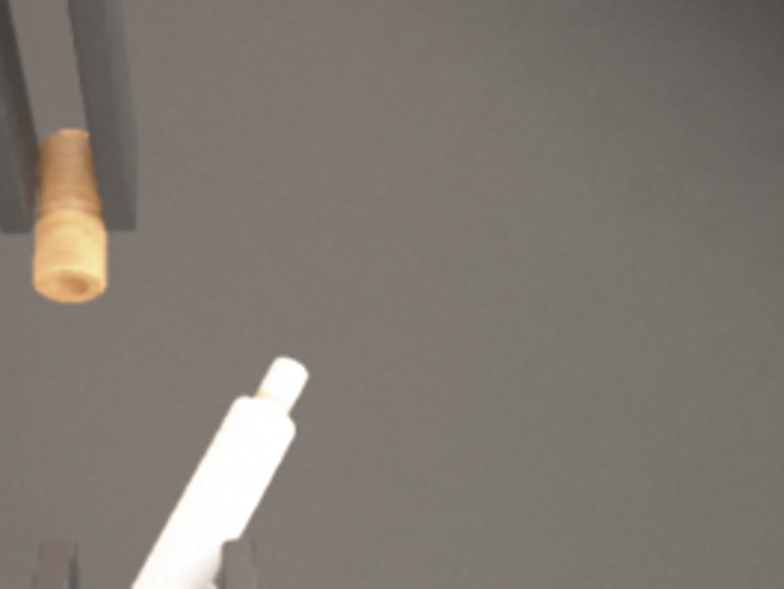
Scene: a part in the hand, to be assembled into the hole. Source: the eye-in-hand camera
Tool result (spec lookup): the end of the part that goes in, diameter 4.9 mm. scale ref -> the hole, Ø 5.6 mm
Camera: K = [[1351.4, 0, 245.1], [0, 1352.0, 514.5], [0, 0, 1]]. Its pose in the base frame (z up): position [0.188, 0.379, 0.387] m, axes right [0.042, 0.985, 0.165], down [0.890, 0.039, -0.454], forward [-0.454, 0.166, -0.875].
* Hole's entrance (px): (69, 286)
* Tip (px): (291, 368)
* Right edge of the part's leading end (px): (306, 376)
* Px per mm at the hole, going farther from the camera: 3.5
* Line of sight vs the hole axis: 61°
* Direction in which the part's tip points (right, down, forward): [0.45, -0.84, 0.31]
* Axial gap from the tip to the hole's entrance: 12.3 mm
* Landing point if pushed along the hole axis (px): (288, 292)
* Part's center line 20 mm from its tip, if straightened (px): (295, 500)
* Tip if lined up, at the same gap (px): (67, 363)
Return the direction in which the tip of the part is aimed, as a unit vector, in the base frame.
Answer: [-0.87, 0.46, 0.18]
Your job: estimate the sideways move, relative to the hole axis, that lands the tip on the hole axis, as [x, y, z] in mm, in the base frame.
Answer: [-0.3, -31.4, -2.5]
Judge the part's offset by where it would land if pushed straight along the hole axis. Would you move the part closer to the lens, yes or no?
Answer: Yes
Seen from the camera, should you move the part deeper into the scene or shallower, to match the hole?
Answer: Shallower
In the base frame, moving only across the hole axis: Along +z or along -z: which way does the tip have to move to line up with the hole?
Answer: -z
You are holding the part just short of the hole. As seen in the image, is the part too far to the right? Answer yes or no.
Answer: Yes
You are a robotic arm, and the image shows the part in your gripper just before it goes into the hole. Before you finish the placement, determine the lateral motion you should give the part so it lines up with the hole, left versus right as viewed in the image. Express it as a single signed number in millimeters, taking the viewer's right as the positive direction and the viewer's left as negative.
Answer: -31.5 mm
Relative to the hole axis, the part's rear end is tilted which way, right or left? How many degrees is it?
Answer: 28° left
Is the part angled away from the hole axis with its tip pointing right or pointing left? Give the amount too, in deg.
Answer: 28° right
